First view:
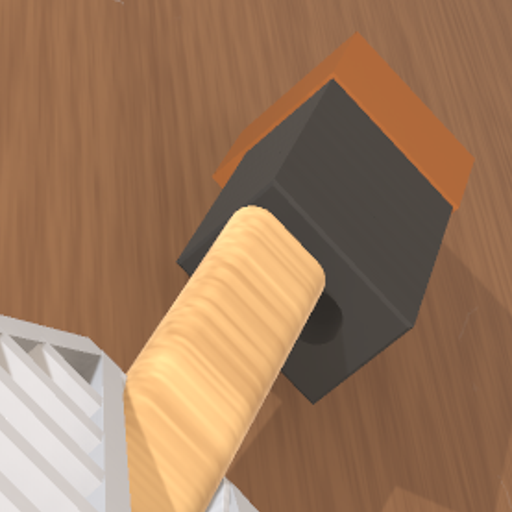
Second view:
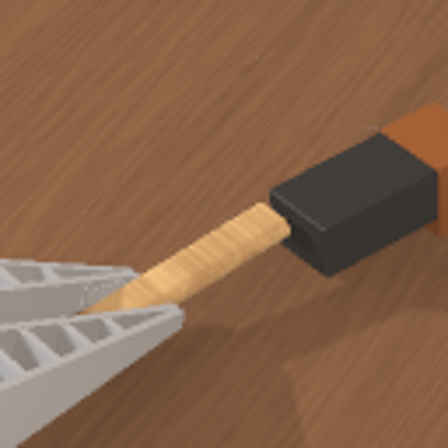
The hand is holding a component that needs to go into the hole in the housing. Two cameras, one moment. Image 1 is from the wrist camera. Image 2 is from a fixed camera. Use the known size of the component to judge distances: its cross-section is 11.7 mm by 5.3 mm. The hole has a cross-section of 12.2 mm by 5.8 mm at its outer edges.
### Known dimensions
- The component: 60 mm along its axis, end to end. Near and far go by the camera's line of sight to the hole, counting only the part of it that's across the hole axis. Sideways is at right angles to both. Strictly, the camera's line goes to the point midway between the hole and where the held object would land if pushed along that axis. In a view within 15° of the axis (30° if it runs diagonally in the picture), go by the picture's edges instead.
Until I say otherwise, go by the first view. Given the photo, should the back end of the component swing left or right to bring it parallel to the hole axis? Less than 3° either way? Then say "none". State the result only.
none
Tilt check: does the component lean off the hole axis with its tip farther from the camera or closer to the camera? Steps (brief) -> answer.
If it were straight, the component would be seen about 26° from end-on
It's seen about 30° from end-on
Its back end leans 30 - 26 = 4° farther from the camera, so its tip points closer to the camera
Answer: closer
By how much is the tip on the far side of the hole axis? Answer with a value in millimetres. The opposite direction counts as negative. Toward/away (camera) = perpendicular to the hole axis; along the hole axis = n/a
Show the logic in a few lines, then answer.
The first view: tip at [277, 253], hole at [293, 295]
The second view: tip at [274, 218], hole at [297, 234]
Let g be the gap along the axis, d the offset away from the first view's camera, and s the offset to the right in the first view
s ≈ -3.3 mm
In the first view it looks -3.1 mm out along the axis: 0.45 g + 0.9 d + 0.02 s = -3.1
In the second view it looks 2.8 mm out along the axis: 0.89 g + 0.18 d - 0.43 s = 2.8
Solving: g = 2.5 mm, d = -4.6 mm
Answer: -4.6
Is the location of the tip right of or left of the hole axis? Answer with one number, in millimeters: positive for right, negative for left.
-3.3
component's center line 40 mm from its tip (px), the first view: [148, 469]
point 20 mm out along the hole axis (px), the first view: [250, 384]
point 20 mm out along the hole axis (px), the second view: [227, 271]
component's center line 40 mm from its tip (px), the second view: [134, 305]
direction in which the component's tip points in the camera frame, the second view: [0.75, -0.46, 0.47]
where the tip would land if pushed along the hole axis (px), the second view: [283, 213]
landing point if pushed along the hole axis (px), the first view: [282, 243]
